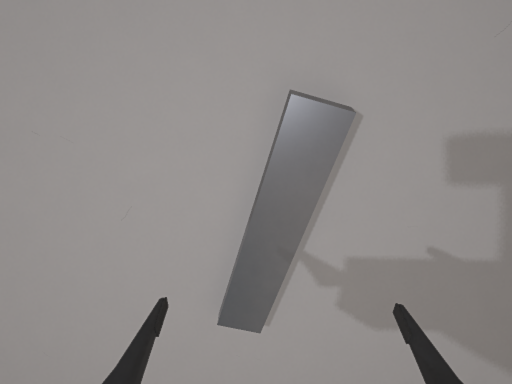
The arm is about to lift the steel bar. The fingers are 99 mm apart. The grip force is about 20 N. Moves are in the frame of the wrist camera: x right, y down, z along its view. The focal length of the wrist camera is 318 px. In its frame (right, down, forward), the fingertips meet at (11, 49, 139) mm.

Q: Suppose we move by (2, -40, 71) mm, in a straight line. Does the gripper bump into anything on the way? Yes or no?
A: No
